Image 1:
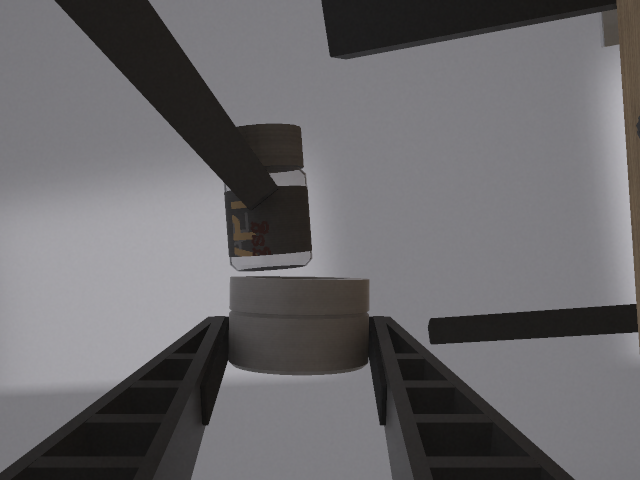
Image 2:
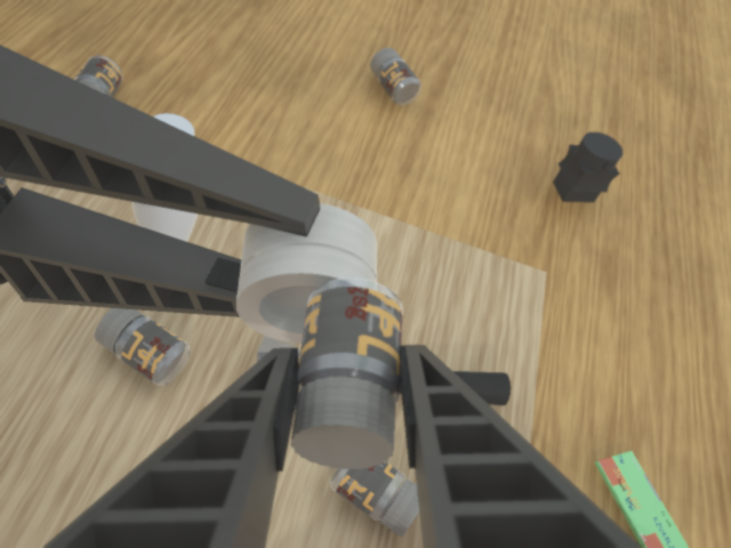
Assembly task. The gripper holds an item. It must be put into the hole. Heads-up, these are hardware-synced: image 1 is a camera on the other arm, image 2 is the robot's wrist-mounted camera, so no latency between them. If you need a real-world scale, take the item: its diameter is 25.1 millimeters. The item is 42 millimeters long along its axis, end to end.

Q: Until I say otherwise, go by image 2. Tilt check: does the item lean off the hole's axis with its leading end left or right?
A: Right
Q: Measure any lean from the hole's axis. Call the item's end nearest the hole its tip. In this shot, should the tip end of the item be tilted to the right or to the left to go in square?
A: It should be tilted to the left.
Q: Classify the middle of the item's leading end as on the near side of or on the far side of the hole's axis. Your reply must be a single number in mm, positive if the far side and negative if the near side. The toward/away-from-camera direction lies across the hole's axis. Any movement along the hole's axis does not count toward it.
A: -10.5
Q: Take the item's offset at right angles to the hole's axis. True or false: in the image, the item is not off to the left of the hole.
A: True
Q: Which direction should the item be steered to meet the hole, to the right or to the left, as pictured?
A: It should be steered to the left.
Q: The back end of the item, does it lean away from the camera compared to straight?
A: No
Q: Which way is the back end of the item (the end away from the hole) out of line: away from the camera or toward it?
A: Toward it
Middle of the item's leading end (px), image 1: (271, 268)
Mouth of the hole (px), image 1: (300, 277)
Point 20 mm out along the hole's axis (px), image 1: (301, 206)
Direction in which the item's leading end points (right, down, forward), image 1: [0.07, 1.00, 0.02]
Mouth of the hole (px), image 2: (306, 311)
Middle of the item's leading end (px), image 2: (355, 301)
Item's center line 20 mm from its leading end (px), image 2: (349, 366)
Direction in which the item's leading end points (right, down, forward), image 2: [0.07, -0.79, 0.62]
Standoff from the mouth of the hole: 2.5 mm
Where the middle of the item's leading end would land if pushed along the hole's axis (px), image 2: (355, 293)
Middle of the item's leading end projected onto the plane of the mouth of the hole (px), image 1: (271, 276)
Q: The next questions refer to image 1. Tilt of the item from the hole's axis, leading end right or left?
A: Right
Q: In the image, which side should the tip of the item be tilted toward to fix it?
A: Left
